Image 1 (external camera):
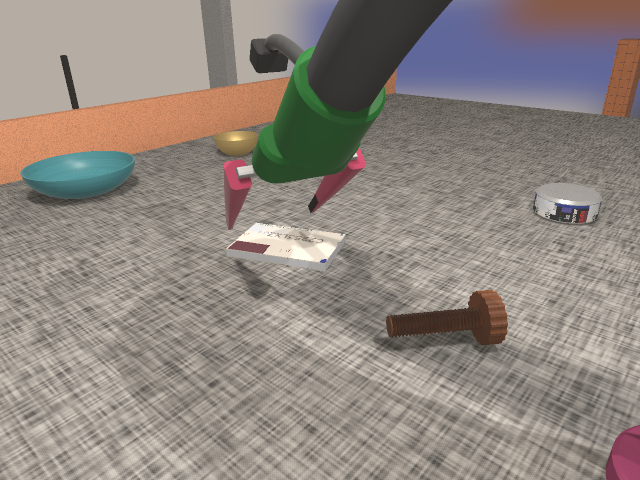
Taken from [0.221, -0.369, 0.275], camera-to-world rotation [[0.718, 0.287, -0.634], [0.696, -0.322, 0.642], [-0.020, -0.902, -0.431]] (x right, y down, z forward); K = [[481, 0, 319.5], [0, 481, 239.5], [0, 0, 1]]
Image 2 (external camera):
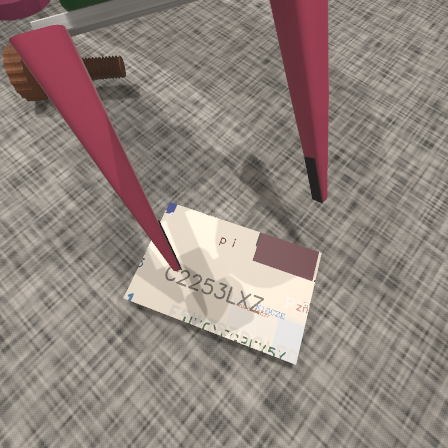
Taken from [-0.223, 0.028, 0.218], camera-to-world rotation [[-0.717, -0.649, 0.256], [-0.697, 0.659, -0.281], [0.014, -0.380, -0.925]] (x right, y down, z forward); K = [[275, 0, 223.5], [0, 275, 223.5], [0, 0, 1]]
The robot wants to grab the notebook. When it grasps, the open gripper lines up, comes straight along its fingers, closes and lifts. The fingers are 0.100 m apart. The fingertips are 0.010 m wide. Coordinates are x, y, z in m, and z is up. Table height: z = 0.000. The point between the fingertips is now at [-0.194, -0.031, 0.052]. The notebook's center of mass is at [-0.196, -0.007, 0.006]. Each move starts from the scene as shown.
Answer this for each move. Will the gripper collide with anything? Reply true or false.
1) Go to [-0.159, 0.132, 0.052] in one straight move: false
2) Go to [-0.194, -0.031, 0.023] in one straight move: false
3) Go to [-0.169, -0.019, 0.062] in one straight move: false
